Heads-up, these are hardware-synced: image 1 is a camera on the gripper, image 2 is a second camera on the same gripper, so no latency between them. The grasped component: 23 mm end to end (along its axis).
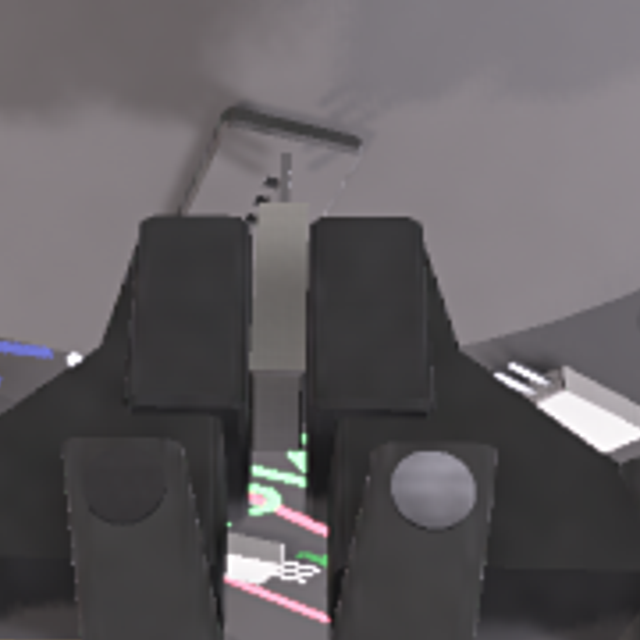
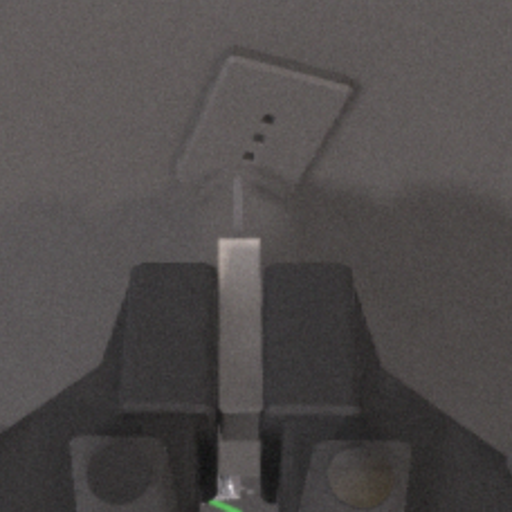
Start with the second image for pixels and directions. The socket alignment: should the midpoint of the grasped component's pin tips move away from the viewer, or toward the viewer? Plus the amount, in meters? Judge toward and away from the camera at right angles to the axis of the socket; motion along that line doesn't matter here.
Toward, 0.005 m

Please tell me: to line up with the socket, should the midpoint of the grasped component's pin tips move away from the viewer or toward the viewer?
Toward

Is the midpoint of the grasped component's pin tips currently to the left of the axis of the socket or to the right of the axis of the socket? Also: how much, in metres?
Left, 0.002 m

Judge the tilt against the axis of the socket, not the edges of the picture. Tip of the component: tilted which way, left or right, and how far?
2° to the left

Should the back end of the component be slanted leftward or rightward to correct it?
It should be slanted leftward.

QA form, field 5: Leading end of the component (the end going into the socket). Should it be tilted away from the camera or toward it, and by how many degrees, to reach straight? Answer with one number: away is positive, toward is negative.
9°

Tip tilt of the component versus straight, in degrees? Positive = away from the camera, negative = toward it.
-9°

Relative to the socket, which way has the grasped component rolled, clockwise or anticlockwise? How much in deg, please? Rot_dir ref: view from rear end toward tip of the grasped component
Anticlockwise, 19 deg

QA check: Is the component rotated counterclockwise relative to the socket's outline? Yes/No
Yes
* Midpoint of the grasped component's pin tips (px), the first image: [285, 180]
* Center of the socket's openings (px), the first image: [262, 201]
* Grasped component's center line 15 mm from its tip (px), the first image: [280, 322]
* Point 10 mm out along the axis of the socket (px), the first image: [260, 300]
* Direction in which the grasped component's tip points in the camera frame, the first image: [0.07, -0.72, 0.69]
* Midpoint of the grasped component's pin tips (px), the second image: [237, 193]
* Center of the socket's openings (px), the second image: [259, 139]
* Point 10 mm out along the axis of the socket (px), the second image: [258, 225]
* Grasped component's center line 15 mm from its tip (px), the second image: [239, 338]
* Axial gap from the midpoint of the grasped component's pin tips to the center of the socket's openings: 0.002 m
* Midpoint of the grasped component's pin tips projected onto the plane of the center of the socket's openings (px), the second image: [237, 177]
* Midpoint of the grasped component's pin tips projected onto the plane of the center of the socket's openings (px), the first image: [285, 160]

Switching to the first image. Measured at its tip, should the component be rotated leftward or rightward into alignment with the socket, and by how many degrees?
Leftward, 2°

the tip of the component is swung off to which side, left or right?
right
